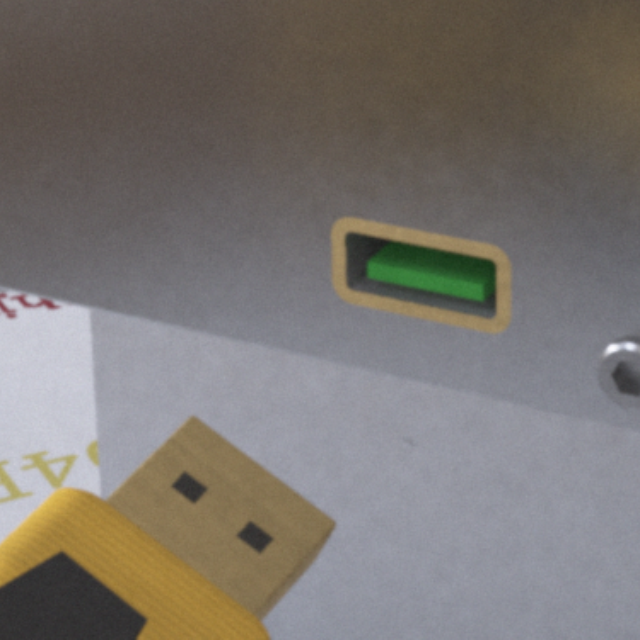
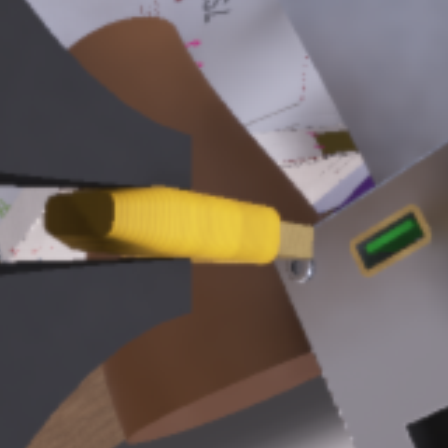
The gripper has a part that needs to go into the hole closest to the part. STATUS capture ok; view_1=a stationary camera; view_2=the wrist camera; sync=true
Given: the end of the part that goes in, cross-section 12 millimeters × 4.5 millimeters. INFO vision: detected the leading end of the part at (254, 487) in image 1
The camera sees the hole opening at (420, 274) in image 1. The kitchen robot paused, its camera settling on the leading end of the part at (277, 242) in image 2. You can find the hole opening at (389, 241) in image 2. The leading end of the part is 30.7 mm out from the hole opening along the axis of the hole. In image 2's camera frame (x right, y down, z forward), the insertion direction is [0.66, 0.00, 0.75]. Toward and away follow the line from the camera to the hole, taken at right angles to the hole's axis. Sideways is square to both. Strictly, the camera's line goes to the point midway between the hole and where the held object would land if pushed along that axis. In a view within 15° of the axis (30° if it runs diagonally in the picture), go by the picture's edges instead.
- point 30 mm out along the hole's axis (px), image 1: (224, 451)
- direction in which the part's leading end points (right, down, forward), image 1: [0.52, -0.44, 0.73]
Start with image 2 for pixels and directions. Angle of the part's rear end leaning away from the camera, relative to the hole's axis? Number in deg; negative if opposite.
1
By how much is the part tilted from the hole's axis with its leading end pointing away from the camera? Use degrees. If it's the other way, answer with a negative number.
-1
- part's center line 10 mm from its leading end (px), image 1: (175, 570)
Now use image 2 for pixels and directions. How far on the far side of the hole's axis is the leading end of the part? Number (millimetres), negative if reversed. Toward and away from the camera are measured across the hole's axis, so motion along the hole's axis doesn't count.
3.1
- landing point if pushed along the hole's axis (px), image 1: (451, 302)
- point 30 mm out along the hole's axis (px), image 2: (298, 244)
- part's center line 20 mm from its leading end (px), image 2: (186, 229)
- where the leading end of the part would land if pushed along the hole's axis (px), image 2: (373, 239)
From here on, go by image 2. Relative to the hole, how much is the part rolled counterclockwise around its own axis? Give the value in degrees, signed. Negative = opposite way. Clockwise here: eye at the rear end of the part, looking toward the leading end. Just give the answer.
-29
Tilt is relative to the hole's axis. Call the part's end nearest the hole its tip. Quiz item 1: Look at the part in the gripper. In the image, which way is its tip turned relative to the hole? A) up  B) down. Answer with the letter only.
B
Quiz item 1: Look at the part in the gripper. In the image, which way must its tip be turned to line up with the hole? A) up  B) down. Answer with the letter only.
A
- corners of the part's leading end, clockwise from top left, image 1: (193, 411), (340, 521), (314, 562), (171, 453)
